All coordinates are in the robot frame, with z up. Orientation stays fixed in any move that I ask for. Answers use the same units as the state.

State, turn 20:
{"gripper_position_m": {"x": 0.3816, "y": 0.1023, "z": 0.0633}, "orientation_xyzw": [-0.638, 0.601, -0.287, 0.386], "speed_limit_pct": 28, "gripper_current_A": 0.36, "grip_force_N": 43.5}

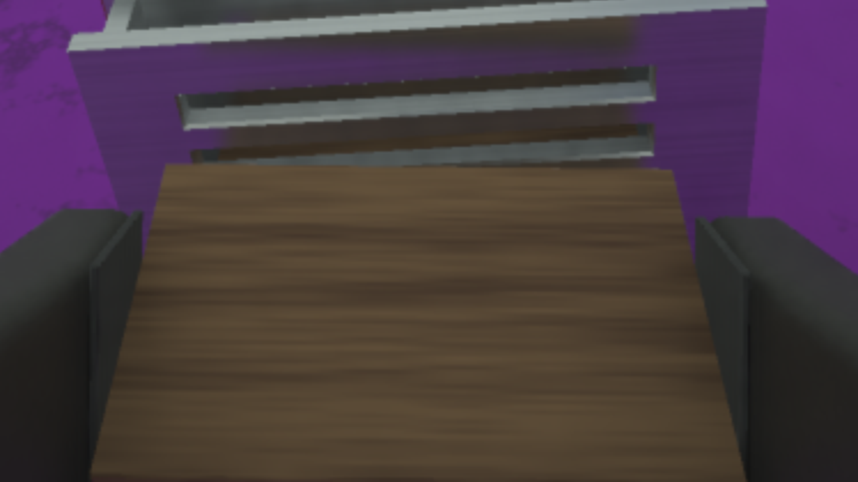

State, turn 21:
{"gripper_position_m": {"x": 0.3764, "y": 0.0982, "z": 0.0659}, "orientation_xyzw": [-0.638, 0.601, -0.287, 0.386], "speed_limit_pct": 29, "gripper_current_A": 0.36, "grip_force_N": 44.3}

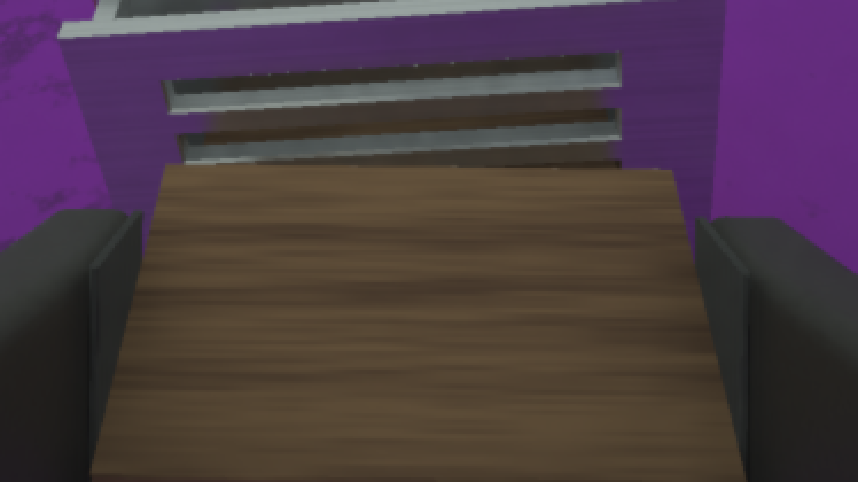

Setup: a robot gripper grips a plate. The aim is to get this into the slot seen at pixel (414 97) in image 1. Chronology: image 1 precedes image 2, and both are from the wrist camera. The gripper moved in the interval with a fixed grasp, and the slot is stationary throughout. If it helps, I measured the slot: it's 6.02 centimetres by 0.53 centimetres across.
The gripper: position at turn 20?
{"x": 0.3816, "y": 0.1023, "z": 0.0633}
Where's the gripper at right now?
{"x": 0.3764, "y": 0.0982, "z": 0.0659}
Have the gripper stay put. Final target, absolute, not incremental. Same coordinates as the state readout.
{"x": 0.3764, "y": 0.0982, "z": 0.0659}
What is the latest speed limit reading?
29%
